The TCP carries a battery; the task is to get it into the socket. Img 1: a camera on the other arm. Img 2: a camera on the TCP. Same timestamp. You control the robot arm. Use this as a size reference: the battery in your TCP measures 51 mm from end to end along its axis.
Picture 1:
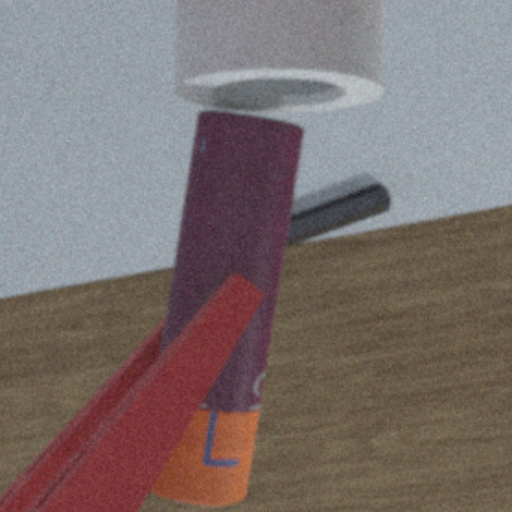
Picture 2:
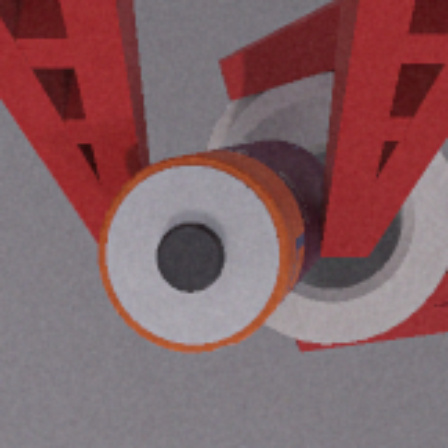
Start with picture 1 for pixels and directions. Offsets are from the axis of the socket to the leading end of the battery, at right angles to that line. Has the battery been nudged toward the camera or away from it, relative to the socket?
Away from it
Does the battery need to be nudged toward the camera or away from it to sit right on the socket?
Toward it
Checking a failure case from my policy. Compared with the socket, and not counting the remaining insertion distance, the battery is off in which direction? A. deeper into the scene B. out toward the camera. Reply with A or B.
A
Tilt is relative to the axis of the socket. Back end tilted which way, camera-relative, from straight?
Away from the camera.
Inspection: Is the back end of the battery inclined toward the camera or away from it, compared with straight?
The back end is inclined 5.8° away from the camera.
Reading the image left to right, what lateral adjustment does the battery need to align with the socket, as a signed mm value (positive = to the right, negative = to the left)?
+4 mm
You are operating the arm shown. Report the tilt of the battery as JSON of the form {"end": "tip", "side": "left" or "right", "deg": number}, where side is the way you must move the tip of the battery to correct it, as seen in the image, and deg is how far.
{"end": "tip", "side": "left", "deg": 8.8}
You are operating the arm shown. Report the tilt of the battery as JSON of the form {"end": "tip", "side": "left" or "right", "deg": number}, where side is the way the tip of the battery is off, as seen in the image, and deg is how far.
{"end": "tip", "side": "right", "deg": 8.8}
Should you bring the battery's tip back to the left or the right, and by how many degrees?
The left, 8.8°
